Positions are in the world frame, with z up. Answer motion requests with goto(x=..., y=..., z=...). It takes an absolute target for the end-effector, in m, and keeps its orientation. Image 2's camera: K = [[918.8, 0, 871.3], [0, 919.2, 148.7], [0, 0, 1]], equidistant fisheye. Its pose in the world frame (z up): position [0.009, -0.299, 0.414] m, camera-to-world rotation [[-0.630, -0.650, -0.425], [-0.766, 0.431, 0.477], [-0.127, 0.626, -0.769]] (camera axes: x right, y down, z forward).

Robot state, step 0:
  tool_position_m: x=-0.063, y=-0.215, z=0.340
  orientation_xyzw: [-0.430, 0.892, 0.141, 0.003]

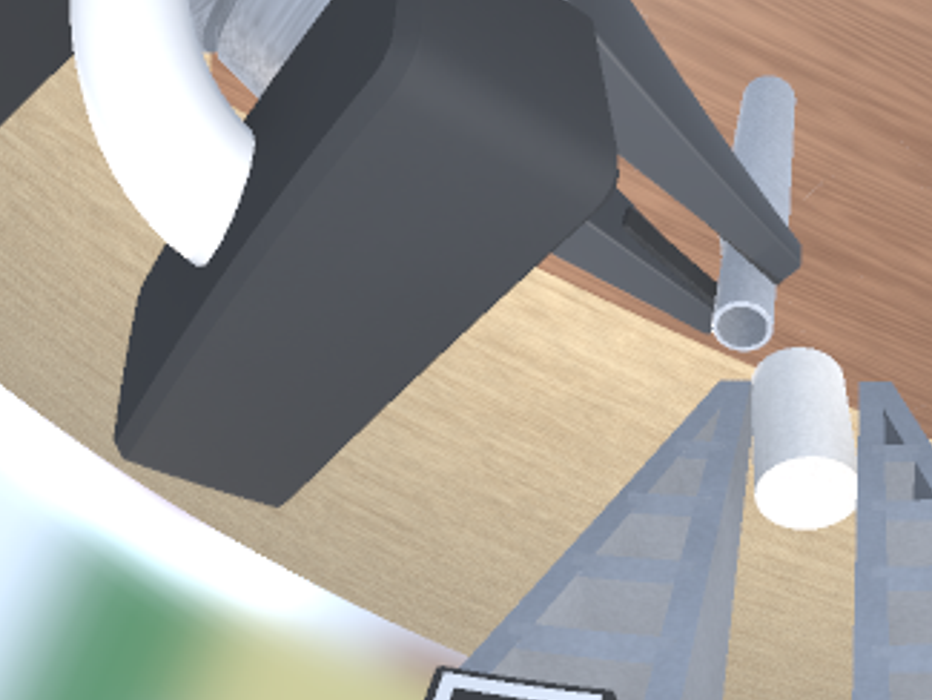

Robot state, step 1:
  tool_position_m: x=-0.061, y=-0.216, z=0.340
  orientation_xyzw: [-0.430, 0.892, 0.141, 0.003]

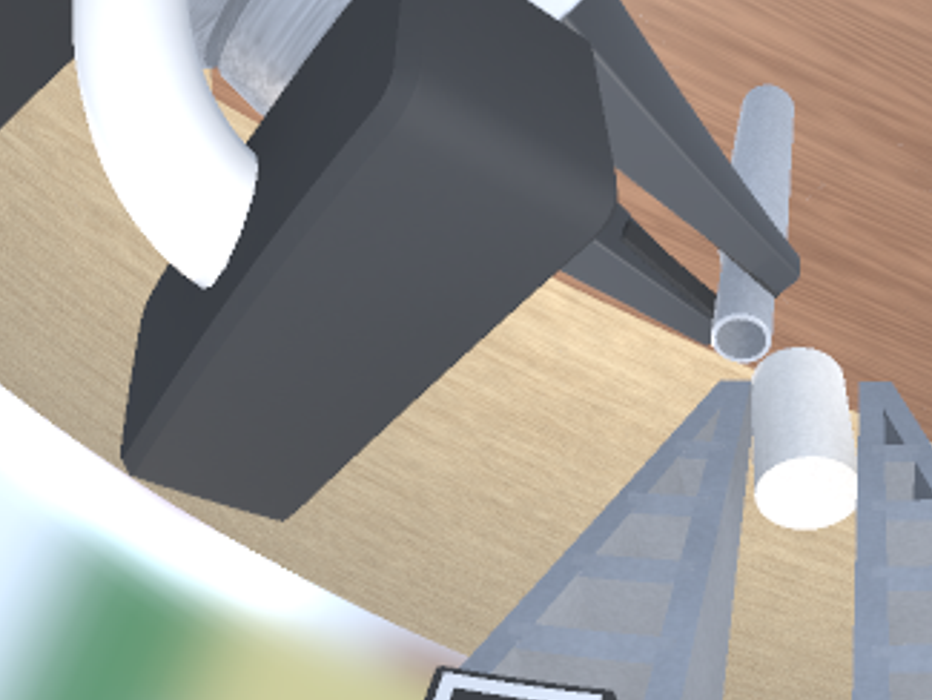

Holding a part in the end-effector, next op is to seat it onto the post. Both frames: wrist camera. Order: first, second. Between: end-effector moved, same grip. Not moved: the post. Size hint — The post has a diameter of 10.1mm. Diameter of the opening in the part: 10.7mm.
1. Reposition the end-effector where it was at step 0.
goto(x=-0.063, y=-0.215, z=0.340)
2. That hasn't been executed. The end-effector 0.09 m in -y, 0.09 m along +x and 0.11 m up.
goto(x=0.029, y=-0.306, z=0.450)
